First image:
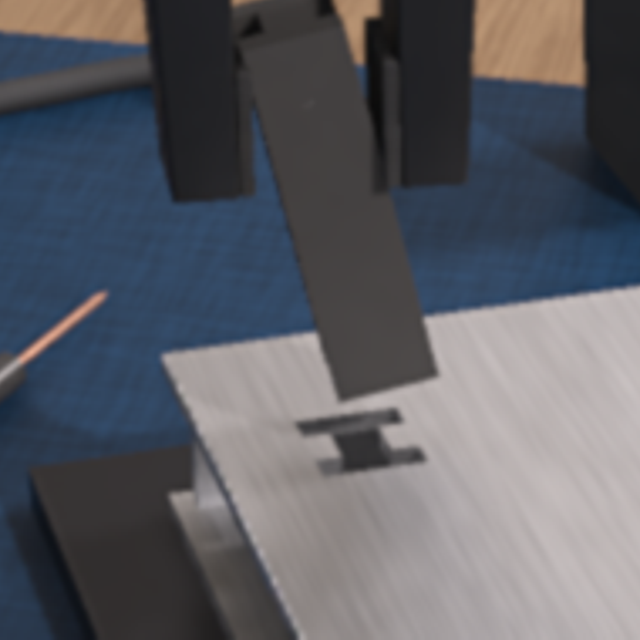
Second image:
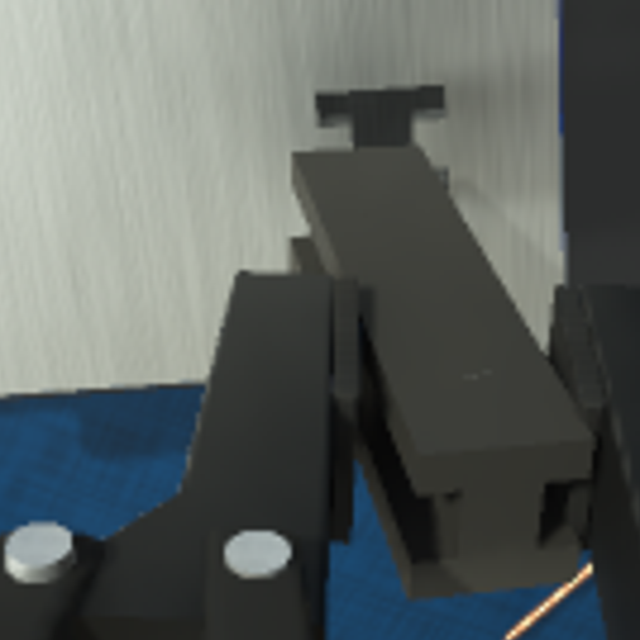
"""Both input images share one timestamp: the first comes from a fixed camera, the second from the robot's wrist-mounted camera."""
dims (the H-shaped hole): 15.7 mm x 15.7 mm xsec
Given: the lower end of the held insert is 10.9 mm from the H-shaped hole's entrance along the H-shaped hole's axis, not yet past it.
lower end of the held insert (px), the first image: (380, 364)
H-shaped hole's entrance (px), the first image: (360, 441)
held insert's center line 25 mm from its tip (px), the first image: (340, 217)
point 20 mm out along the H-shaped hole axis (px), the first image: (355, 321)
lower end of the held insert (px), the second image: (353, 206)
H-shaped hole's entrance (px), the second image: (383, 147)
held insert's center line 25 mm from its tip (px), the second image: (404, 315)
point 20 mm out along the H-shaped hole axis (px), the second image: (389, 221)
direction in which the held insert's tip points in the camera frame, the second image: [-0.22, -0.40, 0.89]
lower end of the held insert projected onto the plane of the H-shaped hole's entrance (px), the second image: (352, 167)
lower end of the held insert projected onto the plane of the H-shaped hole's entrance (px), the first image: (382, 429)
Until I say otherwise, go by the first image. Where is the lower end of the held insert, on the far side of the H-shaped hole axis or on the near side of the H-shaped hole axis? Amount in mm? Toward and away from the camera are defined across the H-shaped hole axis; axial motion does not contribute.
3.3 mm to the far side
